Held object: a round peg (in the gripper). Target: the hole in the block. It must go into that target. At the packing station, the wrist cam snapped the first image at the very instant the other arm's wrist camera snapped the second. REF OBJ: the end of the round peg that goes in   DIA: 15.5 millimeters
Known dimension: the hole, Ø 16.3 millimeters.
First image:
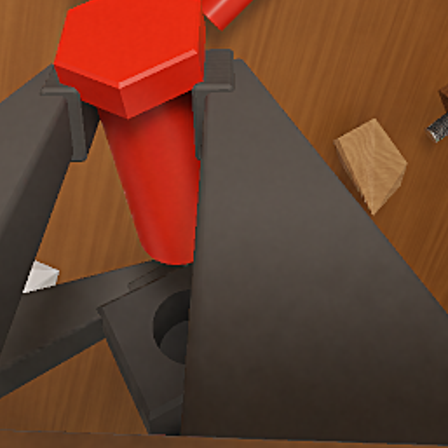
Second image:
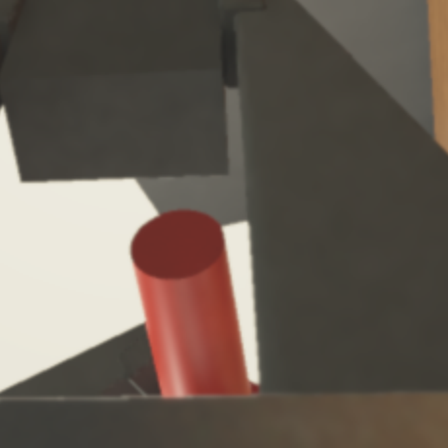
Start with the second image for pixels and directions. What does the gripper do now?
Tilt the round peg's rear end 4 deg left and 4 deg away from the camera, pivoting on its leading end. Move the round peg 4.6 mm left and 1.3 mm towards the camera. Then guide it straight in.
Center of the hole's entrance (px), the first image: (191, 325)
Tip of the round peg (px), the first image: (179, 227)
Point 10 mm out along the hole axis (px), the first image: (188, 302)
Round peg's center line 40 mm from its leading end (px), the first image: (139, 71)
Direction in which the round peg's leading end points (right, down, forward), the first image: [0.18, 0.74, 0.65]
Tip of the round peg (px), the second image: (177, 242)
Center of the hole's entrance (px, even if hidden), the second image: (129, 106)
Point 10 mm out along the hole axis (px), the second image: (136, 160)
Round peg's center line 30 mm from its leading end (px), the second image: (203, 372)
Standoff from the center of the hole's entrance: 29.0 mm
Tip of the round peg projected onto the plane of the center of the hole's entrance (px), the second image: (160, 97)
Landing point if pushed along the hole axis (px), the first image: (189, 304)
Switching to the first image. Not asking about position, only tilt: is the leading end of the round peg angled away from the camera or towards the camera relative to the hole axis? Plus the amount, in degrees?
Towards, 3 deg
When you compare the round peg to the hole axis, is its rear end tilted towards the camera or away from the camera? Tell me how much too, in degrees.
Away, 3 deg
